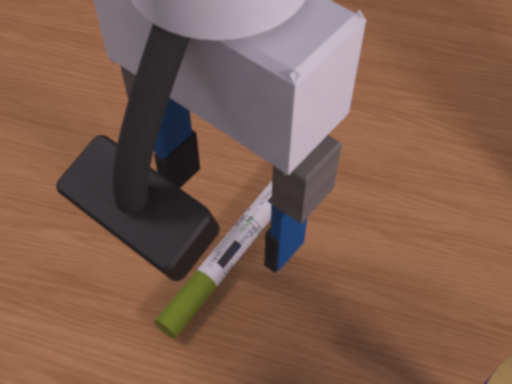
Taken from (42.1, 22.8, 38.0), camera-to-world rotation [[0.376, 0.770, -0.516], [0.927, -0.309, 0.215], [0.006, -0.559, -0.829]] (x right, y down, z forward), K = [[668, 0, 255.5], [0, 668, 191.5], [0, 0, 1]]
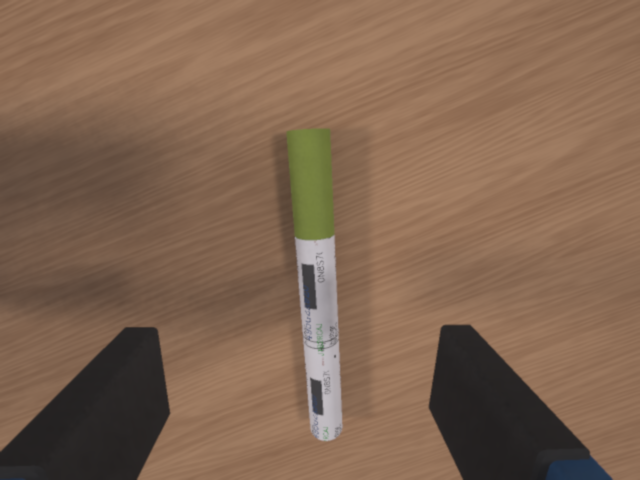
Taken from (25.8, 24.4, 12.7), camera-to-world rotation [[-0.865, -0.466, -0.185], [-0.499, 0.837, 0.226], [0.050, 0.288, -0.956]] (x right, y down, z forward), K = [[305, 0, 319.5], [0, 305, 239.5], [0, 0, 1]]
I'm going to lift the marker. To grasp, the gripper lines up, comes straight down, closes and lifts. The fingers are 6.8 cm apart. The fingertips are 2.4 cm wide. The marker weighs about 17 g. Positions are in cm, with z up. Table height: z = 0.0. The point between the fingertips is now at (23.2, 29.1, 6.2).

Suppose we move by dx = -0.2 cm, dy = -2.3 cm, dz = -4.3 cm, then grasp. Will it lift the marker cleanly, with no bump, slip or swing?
No.

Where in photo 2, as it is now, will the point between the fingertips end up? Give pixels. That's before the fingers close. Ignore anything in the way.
(336, 247)

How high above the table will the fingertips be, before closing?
1.9 cm
